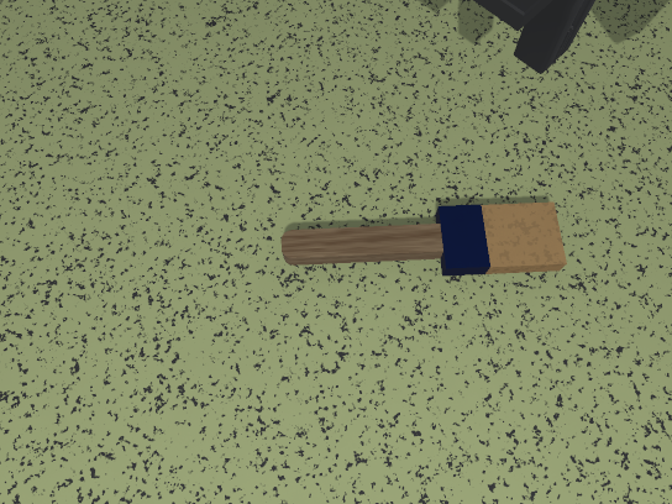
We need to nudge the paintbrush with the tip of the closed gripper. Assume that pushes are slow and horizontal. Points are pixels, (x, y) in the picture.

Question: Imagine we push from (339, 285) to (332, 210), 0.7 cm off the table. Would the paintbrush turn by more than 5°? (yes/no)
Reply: yes
